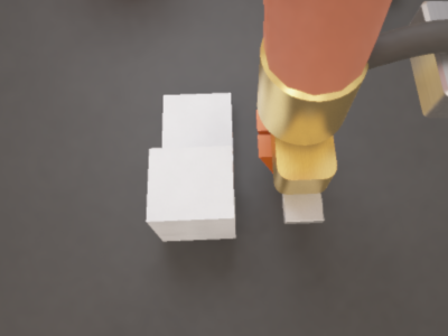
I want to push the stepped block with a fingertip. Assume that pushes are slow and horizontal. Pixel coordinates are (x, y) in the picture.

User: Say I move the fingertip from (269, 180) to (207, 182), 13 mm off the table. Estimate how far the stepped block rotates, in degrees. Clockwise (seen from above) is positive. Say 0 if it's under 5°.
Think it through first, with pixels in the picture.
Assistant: In the picture, it goes mostly left.
The center of mass is at (196, 178). Projected to the push's height, it's at (197, 183).
The push's line passes through the center of mass.
Pushing left, through the center of mass, slides it with almost no turn.
Answer: 0
